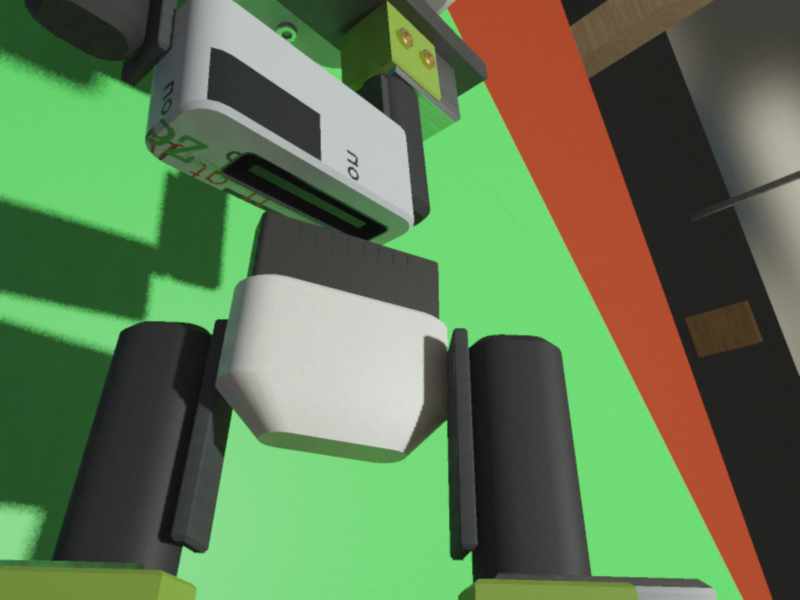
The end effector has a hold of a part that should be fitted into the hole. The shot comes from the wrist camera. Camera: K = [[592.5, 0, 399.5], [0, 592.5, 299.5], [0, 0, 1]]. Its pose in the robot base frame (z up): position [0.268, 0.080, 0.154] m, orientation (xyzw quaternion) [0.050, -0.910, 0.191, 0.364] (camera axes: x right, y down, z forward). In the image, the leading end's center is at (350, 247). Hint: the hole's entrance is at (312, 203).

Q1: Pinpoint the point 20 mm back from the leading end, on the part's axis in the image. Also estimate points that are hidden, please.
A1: (340, 366)
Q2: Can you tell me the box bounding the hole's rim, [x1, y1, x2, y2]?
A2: [218, 151, 389, 243]
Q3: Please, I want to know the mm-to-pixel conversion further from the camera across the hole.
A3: 3.7
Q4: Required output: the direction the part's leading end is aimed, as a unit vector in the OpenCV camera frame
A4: [0.02, -0.85, 0.52]
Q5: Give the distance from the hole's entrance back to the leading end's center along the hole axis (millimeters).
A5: 7
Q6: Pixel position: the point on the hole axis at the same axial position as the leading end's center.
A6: (312, 241)
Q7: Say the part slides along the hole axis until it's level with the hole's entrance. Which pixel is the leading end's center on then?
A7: (348, 210)
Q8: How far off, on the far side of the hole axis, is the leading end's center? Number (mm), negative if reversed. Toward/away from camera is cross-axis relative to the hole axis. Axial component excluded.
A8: 2
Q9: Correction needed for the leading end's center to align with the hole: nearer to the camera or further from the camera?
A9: nearer
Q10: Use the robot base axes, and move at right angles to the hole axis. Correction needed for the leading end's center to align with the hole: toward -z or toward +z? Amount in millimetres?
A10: 2 mm -z
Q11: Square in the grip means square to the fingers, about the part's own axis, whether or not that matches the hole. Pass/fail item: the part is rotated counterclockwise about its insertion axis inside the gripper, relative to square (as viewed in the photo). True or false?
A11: False
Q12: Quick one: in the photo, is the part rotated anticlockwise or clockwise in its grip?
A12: It's rotated clockwise in its grip.
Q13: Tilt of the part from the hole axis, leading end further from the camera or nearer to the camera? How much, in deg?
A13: 6.6° further
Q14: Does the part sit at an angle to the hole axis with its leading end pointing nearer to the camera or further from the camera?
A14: further
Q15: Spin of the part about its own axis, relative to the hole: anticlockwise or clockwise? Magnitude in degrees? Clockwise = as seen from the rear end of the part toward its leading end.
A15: 24.0° anticlockwise
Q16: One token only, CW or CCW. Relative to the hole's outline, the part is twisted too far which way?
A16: CCW
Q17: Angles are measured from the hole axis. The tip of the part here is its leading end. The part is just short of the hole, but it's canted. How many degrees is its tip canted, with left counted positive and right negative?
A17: -5.9°
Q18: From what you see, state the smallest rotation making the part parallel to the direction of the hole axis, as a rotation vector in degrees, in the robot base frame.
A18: [-2, 0, 9]
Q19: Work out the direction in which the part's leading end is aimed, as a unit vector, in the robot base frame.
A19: [-0.15, -0.99, -0.06]
